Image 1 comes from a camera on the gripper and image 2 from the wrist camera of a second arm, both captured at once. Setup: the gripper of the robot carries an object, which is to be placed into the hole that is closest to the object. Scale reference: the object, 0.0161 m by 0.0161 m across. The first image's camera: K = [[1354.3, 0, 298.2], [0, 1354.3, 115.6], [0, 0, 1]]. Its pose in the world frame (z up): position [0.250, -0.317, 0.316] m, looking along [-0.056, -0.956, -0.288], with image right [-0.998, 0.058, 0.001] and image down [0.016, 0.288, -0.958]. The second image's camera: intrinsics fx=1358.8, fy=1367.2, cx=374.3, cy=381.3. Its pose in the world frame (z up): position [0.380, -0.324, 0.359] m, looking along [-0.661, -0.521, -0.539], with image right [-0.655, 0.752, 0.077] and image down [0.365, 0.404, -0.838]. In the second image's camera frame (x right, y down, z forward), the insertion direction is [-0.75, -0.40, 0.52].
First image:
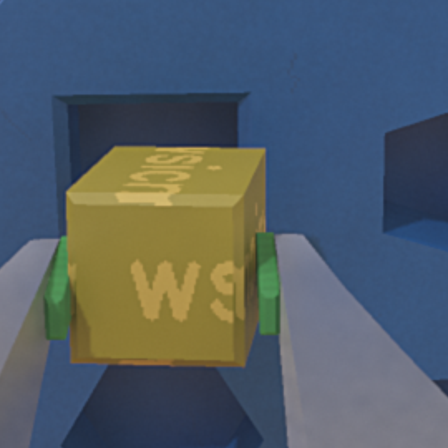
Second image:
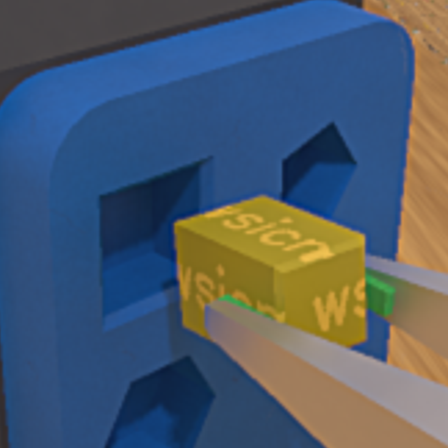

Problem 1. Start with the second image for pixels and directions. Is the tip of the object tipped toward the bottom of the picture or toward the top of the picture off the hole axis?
Down
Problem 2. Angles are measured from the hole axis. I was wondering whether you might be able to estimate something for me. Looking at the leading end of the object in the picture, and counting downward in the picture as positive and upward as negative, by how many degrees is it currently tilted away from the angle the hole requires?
+2°
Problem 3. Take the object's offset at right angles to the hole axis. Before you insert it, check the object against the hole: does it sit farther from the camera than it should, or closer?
Farther
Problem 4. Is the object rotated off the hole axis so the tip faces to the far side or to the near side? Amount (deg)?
Far side, 10°
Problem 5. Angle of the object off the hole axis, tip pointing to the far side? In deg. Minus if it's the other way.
10
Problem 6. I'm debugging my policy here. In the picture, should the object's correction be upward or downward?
Downward
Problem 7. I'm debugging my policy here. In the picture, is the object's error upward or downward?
Upward
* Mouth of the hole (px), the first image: (154, 187)
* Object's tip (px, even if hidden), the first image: (192, 219)
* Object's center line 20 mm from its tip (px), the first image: (162, 269)
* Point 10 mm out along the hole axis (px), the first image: (150, 219)
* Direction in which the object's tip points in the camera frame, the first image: [0.06, -0.16, 0.99]
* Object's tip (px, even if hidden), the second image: (219, 258)
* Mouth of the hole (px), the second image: (159, 243)
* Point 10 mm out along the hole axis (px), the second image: (204, 267)
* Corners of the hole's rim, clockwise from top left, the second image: (107, 202), (207, 167), (205, 279), (110, 320)
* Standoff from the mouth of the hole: 8.6 mm
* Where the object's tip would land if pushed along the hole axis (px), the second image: (181, 238)
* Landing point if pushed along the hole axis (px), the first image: (193, 192)
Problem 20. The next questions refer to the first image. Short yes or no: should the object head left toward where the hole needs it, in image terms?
Yes
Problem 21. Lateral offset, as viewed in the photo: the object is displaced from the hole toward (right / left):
Right
